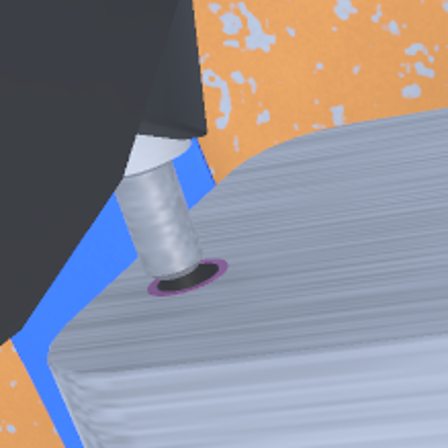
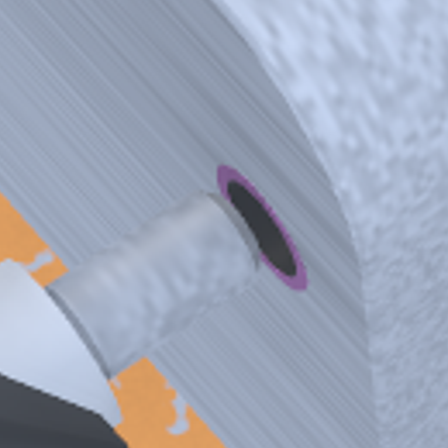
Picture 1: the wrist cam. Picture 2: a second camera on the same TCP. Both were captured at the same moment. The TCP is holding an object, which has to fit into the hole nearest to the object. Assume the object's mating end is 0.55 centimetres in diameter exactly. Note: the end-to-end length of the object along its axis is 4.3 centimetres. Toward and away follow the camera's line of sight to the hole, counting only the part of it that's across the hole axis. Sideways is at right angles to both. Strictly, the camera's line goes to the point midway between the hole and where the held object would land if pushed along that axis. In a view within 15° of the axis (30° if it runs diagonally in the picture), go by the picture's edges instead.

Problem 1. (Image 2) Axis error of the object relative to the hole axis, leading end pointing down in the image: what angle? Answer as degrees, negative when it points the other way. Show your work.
Leading end at x=238, y=227
10 mm back along its center line: x=79, y=331
If it were straight, that would be at x=82, y=334
The difference has a component of 3.8 px up in the image
At about 20.68 px/mm, that's 3.8 / 20.68 = 0.2 mm
Its back end leans asin(0.2 / 10) = 1° that way, so its leading end points down in the image
Answer: 1

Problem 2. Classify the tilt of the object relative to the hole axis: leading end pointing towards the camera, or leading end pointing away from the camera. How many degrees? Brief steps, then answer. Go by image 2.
Leading end at x=238, y=227
10 mm back along its center line: x=79, y=331
If it were straight, that would be at x=82, y=334
The difference has a component of 0.3 px away from the camera
At about 3.55 px/mm, that's 0.3 / 3.55 = 0.1 mm
Its back end leans asin(0.1 / 10) = 1° that way, so its leading end points towards the camera
Answer: 1° towards

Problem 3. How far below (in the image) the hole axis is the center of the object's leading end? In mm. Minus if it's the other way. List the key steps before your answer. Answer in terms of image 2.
Leading end at x=238, y=227, hole at x=262, y=228
Gap along the axis ≈ 1.4 mm
Pushed straight in, it lands at x=259, y=213
Its miss has a component of 14.4 px up in the image
Scale that way ≈ 20.06 px/mm
Offset = 14.4 / 20.06 = 0.7 mm
Answer: -0.7

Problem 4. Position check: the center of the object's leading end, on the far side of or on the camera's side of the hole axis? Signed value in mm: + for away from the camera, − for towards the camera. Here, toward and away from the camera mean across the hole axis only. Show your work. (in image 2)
Image 2: leading end at x=238, y=227, hole at x=262, y=228
Image 1: leading end at x=176, y=270, hole at x=188, y=277
Let g be the gap along the axis, d the offset away from image 2's camera, and s the offset downward in image 2
s ≈ -0.7 mm
In image 2 it looks 1.0 mm out along the axis: 0.96 g + 0.27 d = 1.0
In image 1 it looks -0.7 mm across the axis (right is positive): 0.88 d - 0.47 s = -0.7
Solving: g = 1.4 mm, d = -1.2 mm
Answer: -1.2
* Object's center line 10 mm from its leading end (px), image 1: x=140, y=168
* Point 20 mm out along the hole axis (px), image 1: x=110, y=70
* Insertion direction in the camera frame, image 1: [0.22, 0.89, 0.40]
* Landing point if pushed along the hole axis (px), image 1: x=182, y=284
